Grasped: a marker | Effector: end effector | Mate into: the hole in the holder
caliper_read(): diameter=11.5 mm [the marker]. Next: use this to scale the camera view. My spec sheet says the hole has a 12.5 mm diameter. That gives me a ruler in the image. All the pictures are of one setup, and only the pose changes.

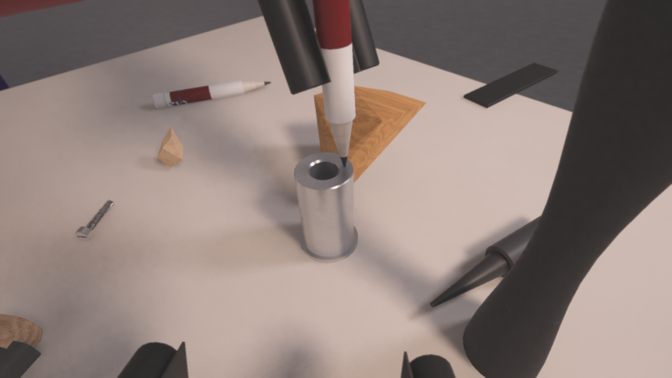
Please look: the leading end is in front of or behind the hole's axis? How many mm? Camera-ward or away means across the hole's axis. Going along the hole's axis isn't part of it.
behind, 1 mm
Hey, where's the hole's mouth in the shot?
(323, 169)
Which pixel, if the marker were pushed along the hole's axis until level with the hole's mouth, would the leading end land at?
(344, 166)
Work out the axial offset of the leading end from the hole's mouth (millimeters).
0 mm

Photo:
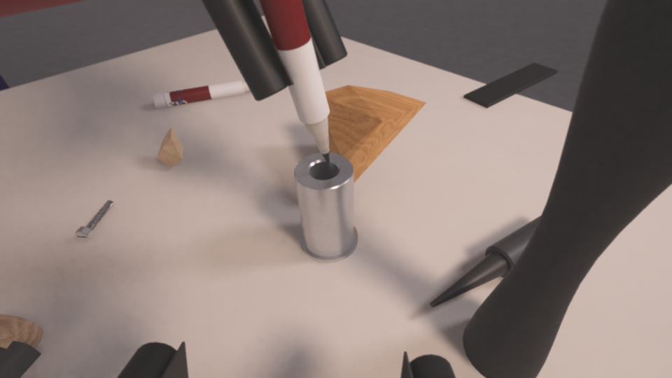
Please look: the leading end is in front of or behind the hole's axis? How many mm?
in front, 2 mm
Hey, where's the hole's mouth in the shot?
(323, 169)
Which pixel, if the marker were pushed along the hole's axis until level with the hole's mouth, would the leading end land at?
(328, 171)
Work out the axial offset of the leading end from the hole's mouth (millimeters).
5 mm

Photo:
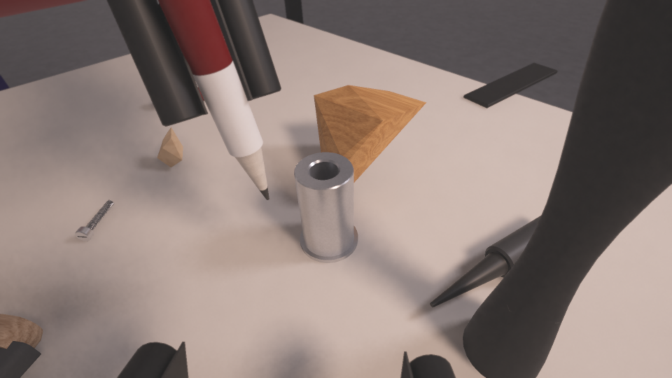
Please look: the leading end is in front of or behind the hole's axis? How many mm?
in front, 18 mm
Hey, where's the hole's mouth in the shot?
(323, 169)
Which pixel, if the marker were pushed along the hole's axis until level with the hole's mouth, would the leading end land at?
(269, 207)
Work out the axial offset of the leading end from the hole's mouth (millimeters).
4 mm

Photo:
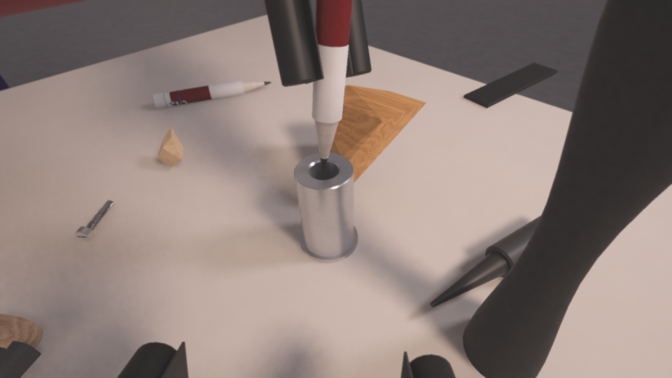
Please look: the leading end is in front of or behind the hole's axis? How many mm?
0 mm
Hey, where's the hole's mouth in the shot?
(323, 169)
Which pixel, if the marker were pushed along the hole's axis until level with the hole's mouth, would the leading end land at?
(323, 169)
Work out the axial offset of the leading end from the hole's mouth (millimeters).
0 mm

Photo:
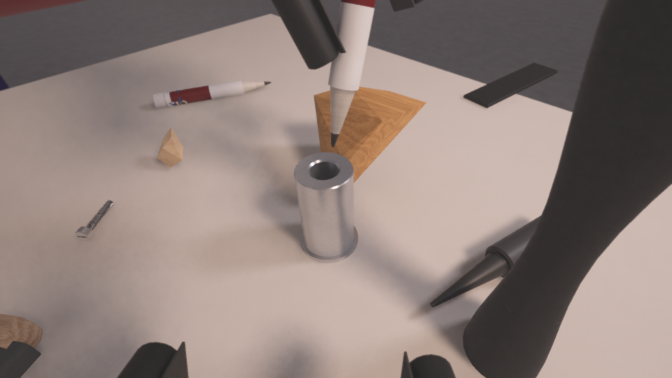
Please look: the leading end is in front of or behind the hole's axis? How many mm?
in front, 1 mm
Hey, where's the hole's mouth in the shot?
(323, 169)
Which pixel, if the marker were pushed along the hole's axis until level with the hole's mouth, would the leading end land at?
(333, 169)
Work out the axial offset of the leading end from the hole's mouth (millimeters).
12 mm

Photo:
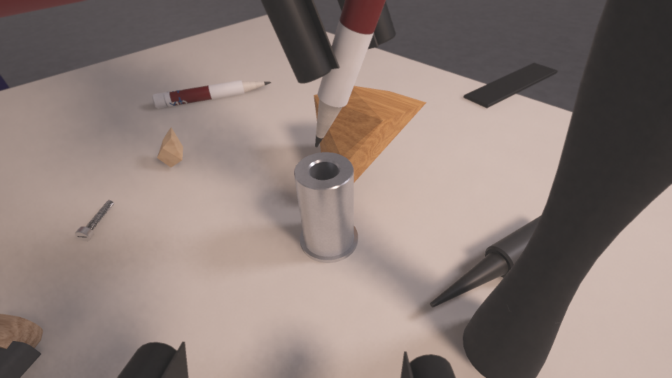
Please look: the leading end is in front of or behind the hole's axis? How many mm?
behind, 4 mm
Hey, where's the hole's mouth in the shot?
(323, 169)
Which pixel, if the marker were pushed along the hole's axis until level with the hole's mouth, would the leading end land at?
(317, 163)
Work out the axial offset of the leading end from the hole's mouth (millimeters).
9 mm

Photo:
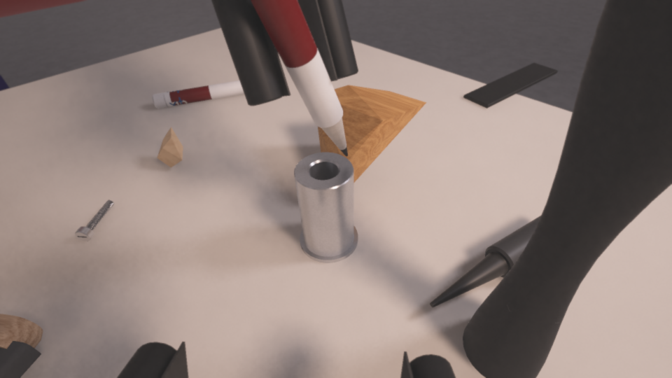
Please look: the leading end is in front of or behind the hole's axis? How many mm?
behind, 4 mm
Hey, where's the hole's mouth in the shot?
(323, 169)
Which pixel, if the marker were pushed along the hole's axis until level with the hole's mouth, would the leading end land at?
(346, 162)
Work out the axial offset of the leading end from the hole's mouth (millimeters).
3 mm

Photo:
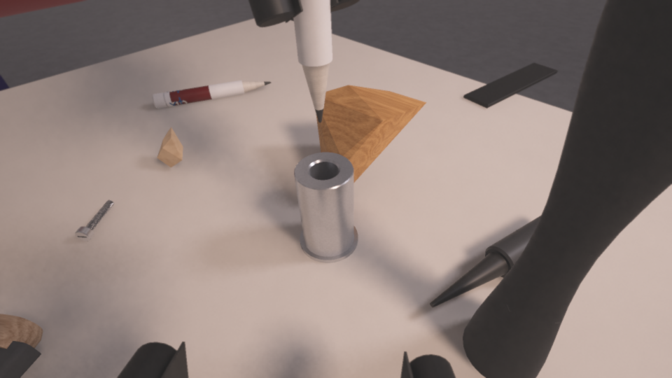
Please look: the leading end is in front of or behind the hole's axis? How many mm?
0 mm
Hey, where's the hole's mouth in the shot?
(323, 169)
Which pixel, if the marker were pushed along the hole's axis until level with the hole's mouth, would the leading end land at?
(323, 169)
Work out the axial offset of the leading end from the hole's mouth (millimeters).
23 mm
